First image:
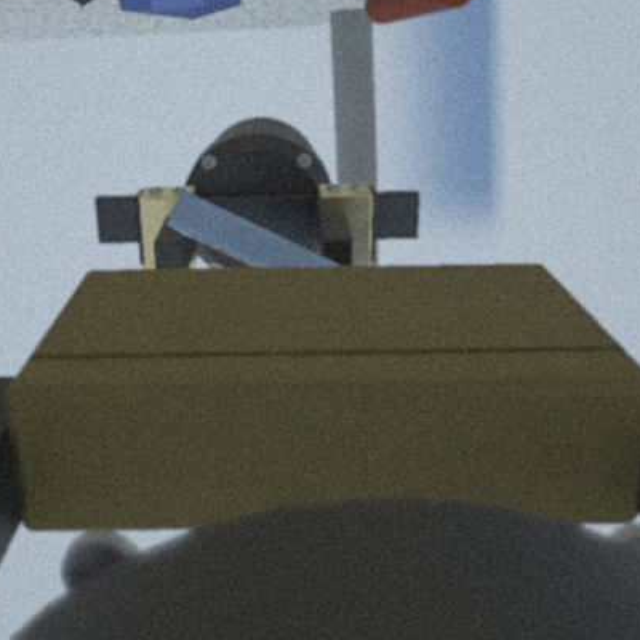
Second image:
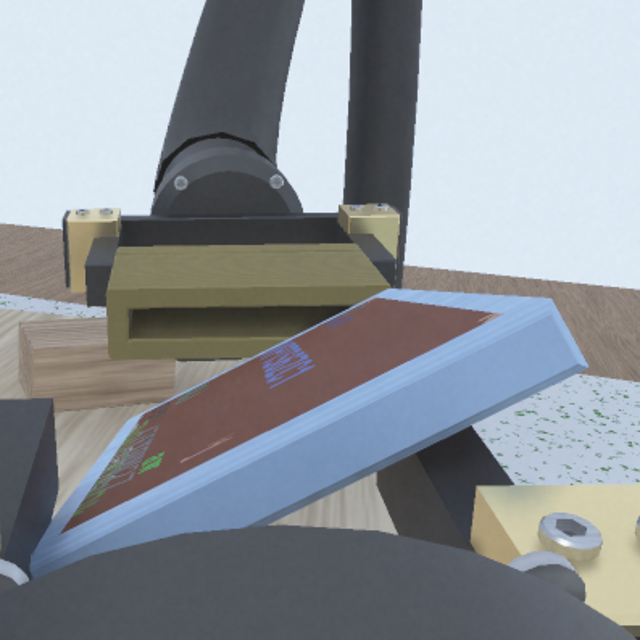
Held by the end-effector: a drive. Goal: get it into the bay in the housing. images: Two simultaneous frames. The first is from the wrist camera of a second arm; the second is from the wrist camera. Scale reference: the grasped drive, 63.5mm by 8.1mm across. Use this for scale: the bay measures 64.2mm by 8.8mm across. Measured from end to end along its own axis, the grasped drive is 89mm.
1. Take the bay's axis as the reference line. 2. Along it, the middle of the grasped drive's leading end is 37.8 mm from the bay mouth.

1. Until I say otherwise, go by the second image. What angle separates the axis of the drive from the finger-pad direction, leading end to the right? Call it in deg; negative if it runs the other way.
4

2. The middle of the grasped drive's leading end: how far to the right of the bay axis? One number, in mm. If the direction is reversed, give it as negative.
1.0

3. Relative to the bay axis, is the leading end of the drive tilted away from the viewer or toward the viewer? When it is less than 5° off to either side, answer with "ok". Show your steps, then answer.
If it were straight, the drive would be seen about 26° from end-on
It's seen about 7° from end-on
Its rear end leans 26 - 7 = 19° toward the viewer, so its leading end points away from the viewer
Final answer: away

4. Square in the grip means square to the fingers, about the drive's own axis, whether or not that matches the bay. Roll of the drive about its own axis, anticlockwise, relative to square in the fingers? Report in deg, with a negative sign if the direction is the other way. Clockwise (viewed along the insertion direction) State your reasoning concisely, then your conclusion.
Across its leading end, its midline runs from [142, 432] to [391, 307]
Square in the fingers, that would run from [127, 371] to [408, 370]
So it's rolled about 26° anticlockwise
Final answer: 26

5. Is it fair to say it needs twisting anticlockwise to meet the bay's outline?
No

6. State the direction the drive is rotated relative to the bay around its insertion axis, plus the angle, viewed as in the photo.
counterclockwise, 27°

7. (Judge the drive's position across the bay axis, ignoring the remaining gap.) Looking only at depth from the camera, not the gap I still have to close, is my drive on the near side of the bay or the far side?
It's on the near side.

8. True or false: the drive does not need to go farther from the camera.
False
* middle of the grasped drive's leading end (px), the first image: [307, 269]
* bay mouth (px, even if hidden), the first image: [315, 323]
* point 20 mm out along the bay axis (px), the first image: [310, 280]
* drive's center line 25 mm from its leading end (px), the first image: [296, 268]
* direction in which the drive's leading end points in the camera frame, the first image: [0.07, 0.00, -1.00]
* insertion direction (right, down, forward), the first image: [0.00, 0.32, -0.95]
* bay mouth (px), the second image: [248, 323]
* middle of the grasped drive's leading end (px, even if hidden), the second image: [265, 370]
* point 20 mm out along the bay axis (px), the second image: [256, 354]
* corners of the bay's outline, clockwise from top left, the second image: [128, 309], [370, 306], [368, 336], [129, 339]
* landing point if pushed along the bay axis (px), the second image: [249, 308]
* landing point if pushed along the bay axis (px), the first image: [315, 345]
